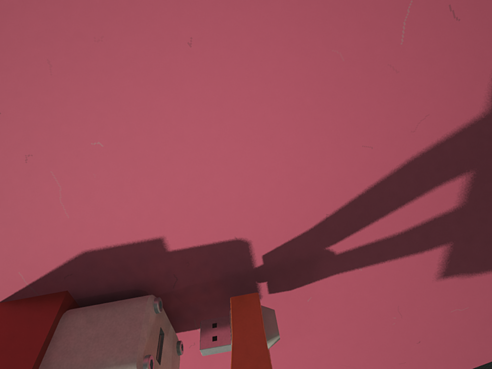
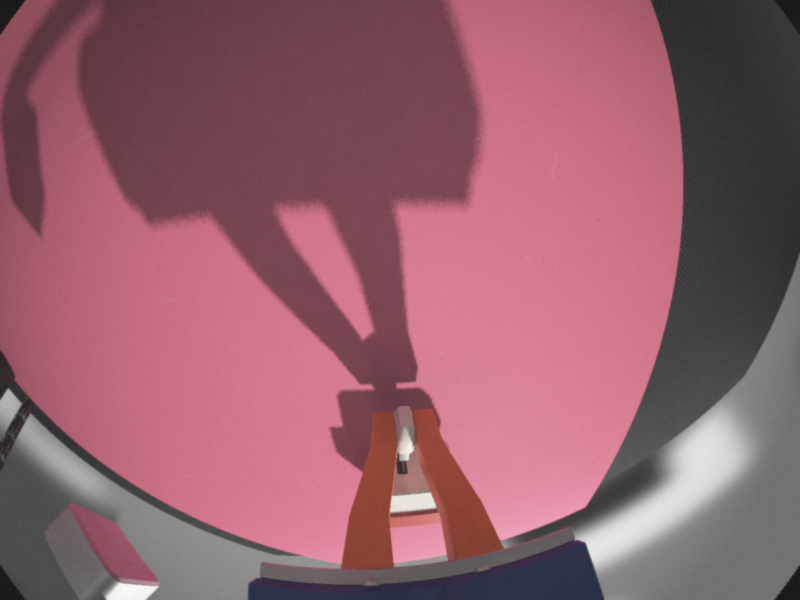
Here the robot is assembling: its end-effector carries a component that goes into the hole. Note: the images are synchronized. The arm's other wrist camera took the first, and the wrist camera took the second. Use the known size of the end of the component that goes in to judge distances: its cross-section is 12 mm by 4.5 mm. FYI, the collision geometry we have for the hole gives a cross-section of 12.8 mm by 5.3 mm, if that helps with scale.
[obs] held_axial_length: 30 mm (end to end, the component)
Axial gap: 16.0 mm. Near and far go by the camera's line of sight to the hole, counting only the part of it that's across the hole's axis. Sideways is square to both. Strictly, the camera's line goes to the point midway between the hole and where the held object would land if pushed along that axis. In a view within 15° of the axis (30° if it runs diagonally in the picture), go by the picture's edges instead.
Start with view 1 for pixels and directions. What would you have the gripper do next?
It's lined up and straight, so guide it straight in.

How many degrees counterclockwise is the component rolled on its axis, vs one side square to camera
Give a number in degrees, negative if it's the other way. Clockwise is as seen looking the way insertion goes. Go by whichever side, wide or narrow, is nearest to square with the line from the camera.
-31.5
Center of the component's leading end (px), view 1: [201, 337]
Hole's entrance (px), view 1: [160, 345]
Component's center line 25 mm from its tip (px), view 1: [265, 326]
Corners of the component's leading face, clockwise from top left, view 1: [200, 320], [202, 326], [202, 356], [199, 350]
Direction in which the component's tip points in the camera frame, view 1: [-0.98, 0.18, 0.01]
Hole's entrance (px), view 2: [401, 463]
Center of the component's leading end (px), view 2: [402, 449]
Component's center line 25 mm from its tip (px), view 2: [404, 422]
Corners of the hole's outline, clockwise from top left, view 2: [395, 453], [405, 453], [408, 474], [397, 474]
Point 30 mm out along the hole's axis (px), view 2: [403, 435]
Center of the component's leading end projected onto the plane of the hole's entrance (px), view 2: [401, 463]
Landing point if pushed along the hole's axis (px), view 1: [160, 345]

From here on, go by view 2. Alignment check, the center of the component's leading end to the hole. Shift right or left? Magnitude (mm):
0 mm
